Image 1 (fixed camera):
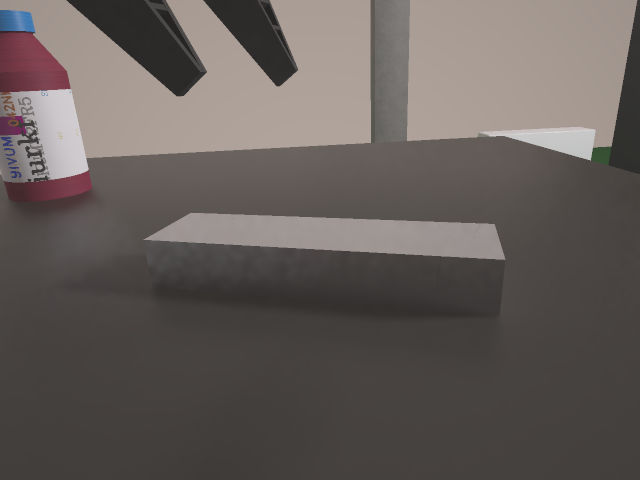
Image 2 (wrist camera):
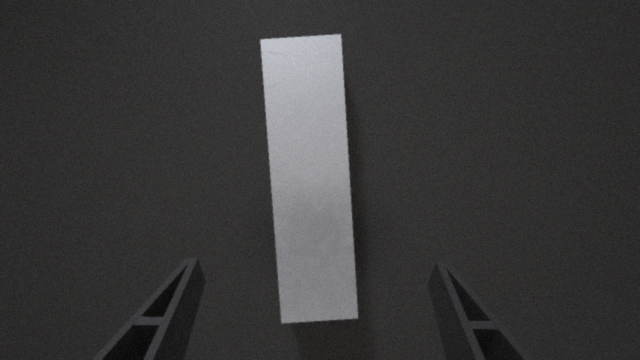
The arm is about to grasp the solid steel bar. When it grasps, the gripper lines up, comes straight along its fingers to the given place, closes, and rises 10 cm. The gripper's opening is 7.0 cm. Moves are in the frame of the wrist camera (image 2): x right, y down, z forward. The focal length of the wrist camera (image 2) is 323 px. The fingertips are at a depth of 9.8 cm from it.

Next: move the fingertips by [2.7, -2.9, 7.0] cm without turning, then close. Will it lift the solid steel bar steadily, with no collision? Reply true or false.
false

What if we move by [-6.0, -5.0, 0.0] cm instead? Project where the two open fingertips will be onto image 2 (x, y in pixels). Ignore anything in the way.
[3, 107] and [234, 110]

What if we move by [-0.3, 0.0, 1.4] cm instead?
[208, 259] and [410, 262]

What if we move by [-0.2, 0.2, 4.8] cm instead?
[236, 244] and [390, 246]

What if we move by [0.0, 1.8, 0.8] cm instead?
[210, 317] and [423, 320]

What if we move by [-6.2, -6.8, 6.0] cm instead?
[119, 97] and [262, 99]

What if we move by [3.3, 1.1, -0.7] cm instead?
[311, 316] and [557, 319]

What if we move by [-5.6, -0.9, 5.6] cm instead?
[126, 218] and [273, 220]

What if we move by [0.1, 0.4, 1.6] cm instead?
[222, 268] and [420, 270]
